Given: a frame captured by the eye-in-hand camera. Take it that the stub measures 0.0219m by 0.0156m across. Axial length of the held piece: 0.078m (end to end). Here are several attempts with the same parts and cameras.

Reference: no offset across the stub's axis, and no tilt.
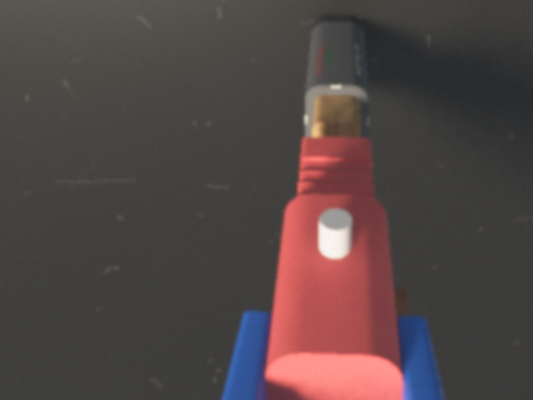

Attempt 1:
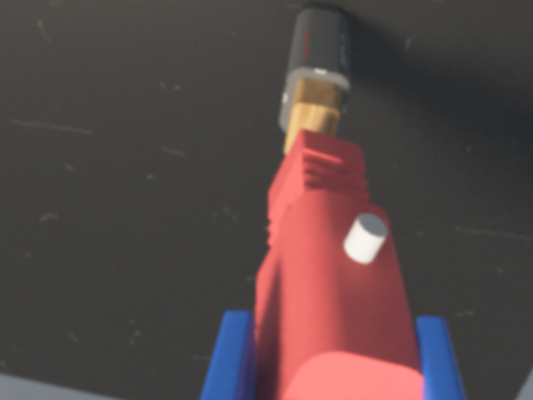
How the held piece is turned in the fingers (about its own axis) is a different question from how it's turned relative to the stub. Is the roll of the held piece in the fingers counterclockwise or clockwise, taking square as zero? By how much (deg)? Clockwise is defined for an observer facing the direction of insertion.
clockwise, 23 deg
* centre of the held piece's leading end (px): (314, 170)

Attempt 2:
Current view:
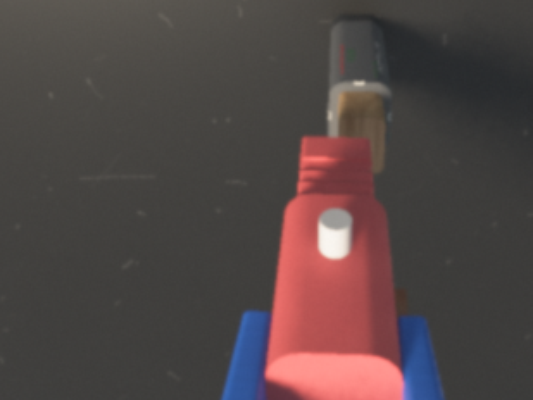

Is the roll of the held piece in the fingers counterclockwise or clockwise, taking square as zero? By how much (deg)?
0 deg
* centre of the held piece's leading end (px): (336, 173)

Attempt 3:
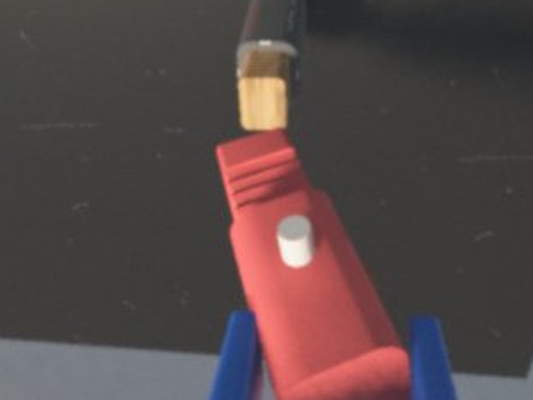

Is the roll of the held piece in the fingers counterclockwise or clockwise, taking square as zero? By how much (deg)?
counterclockwise, 7 deg
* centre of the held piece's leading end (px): (257, 170)
